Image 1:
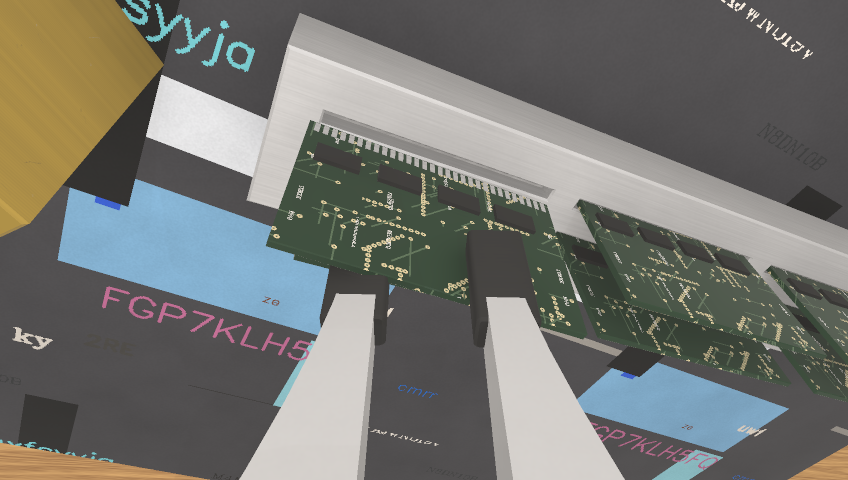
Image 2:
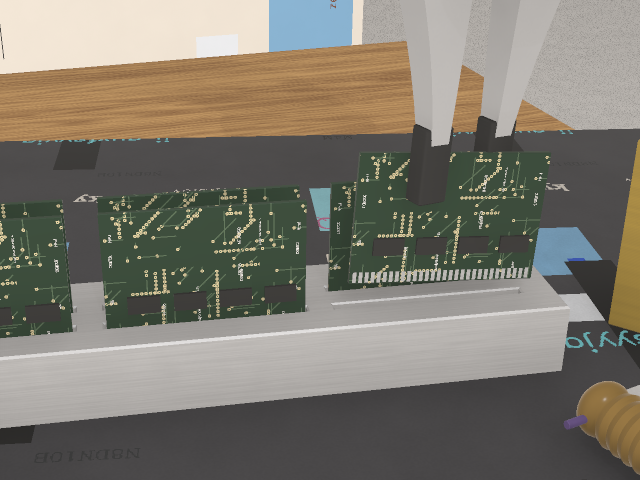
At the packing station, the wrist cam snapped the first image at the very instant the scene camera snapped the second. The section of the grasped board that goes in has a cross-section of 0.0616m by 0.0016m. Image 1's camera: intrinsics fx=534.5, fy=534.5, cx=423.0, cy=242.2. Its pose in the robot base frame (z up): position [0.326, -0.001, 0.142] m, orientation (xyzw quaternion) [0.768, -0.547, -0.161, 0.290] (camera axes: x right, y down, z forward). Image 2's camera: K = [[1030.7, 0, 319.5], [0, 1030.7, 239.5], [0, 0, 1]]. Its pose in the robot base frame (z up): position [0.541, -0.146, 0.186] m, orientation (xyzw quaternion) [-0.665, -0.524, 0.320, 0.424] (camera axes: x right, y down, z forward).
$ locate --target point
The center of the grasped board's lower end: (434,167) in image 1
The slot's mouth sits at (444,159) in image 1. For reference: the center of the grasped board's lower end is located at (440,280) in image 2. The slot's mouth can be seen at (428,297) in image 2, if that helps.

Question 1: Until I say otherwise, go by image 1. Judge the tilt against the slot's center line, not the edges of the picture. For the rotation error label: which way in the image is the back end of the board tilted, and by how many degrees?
Left, 3.9°

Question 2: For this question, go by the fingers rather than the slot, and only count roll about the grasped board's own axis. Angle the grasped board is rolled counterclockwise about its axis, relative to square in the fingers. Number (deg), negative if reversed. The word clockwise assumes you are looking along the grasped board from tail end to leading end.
-20.5

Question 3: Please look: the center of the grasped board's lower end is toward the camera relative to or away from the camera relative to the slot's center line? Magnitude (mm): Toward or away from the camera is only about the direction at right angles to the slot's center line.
toward, 2.1 mm

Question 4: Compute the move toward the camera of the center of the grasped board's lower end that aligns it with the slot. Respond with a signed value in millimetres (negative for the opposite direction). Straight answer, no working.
-2.1

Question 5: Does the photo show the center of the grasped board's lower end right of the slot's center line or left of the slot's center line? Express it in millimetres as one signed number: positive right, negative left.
-2.8

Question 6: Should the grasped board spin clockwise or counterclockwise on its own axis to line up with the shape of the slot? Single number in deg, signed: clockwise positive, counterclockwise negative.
0.5
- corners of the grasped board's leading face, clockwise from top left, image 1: (314,121), (543,203), (539,207), (312,127)
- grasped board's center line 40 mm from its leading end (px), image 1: (438,280)
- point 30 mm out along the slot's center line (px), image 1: (458,231)
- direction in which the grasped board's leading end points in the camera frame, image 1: [0.00, -0.63, 0.78]
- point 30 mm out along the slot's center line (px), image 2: (435,213)
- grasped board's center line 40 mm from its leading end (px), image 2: (455,162)
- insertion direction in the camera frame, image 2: [-0.02, 0.90, 0.44]
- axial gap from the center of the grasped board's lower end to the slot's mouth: 6.2 mm
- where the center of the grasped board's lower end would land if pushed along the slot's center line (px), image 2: (439,297)
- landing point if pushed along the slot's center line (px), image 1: (431,154)

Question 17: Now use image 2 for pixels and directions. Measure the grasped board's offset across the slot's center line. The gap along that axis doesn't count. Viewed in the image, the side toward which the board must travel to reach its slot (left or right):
Left

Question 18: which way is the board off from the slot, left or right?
right
